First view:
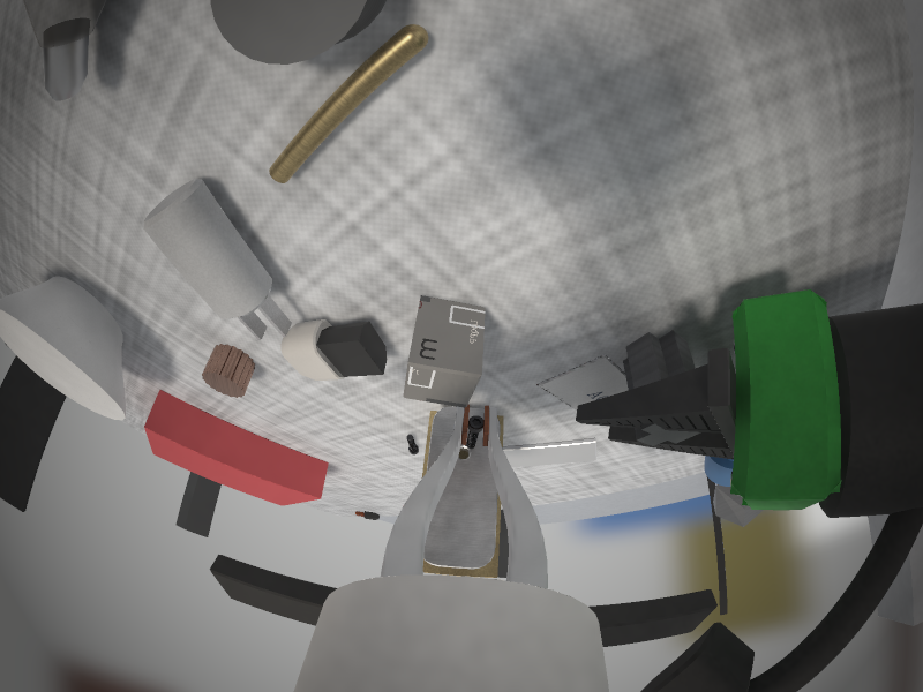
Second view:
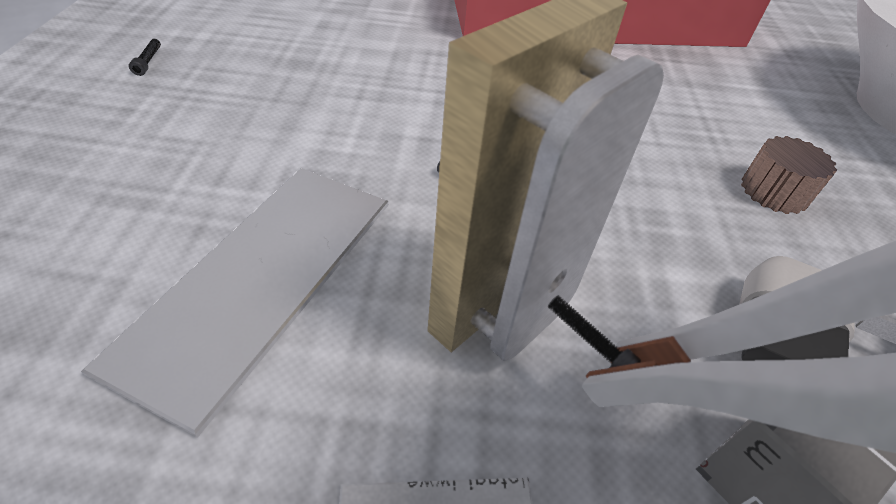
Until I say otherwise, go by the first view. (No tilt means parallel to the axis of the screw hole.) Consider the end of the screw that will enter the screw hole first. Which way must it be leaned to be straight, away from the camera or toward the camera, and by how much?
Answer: Away from the camera, 3.5°
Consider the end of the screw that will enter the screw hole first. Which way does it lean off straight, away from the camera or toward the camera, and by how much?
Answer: Toward the camera, 3.5°
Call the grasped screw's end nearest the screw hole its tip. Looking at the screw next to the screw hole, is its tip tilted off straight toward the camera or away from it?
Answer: Its tip is tilted off toward the camera.
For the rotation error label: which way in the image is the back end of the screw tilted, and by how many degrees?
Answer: Right, 3.1°
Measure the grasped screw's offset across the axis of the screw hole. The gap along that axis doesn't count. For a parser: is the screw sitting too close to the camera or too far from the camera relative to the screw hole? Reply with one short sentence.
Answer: It is too far from the camera.
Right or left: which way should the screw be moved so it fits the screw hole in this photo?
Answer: left
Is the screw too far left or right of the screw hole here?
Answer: right
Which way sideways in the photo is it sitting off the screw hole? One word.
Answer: right
